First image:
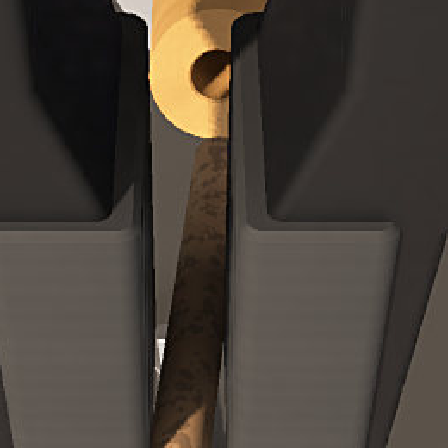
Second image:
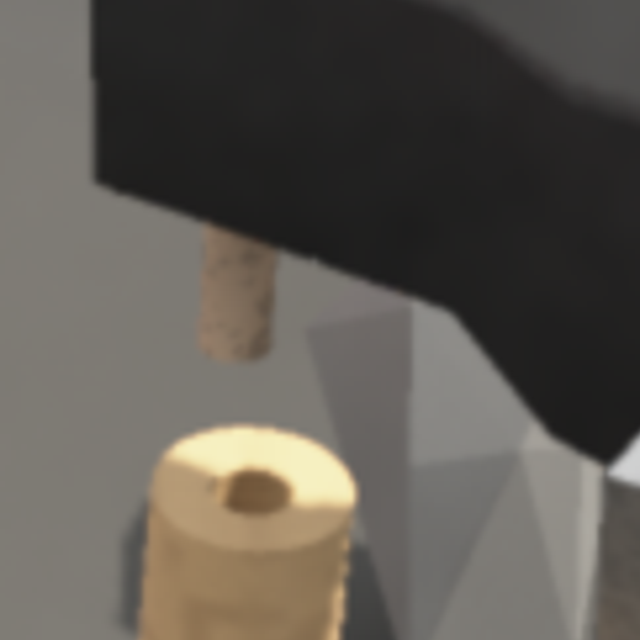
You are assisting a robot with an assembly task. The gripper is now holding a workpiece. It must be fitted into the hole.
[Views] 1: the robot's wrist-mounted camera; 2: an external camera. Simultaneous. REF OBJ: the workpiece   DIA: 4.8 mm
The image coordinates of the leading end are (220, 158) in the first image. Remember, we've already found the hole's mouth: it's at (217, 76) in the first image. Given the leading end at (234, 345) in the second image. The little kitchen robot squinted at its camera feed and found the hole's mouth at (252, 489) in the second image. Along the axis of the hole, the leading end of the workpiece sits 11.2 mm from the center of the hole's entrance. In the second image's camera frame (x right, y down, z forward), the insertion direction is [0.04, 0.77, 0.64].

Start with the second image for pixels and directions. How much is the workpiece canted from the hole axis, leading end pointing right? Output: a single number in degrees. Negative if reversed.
2
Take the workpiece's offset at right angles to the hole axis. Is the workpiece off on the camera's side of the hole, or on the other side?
the other side
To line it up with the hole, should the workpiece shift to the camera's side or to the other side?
the camera's side
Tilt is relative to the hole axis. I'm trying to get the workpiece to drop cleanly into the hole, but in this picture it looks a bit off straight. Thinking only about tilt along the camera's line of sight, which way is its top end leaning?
Away from the camera
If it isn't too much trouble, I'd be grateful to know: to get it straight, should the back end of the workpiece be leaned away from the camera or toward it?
Toward
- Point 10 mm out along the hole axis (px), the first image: (219, 129)
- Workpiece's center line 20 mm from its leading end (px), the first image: (199, 303)
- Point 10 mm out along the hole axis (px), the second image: (264, 370)
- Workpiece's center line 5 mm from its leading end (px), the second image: (238, 279)
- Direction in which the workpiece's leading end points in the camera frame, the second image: [0.05, 0.85, 0.53]
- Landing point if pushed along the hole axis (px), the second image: (222, 478)
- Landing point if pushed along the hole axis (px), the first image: (218, 97)
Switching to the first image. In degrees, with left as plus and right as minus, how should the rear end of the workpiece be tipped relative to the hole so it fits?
-6°
